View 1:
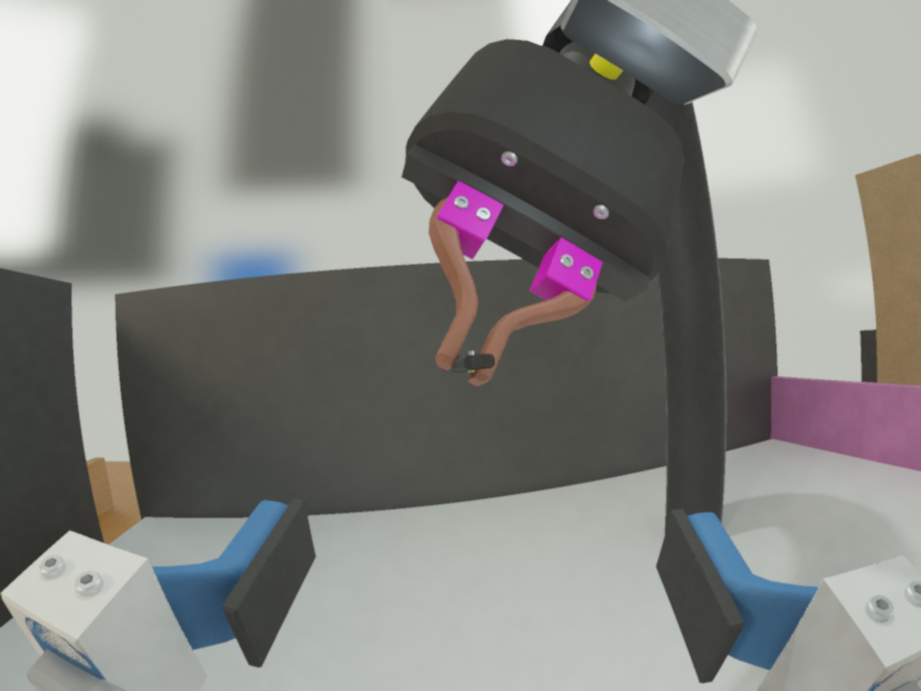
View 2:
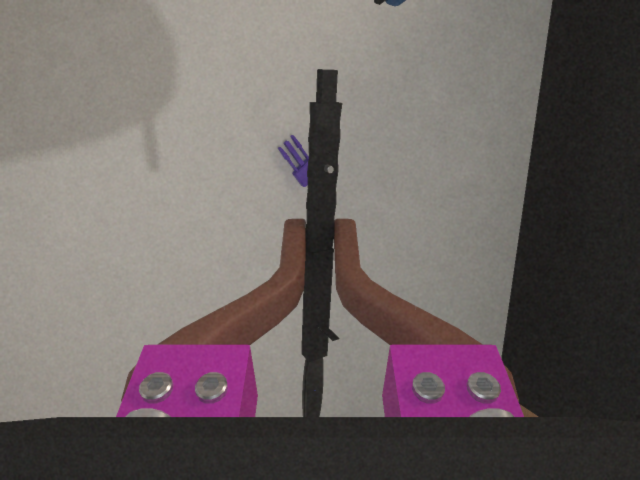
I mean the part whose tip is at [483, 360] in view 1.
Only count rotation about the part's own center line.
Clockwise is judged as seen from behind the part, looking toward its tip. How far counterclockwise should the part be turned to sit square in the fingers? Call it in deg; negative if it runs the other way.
31.6
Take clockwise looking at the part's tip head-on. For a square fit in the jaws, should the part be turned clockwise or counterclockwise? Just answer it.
Clockwise
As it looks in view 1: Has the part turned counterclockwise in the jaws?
Yes
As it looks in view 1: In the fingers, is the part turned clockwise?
No
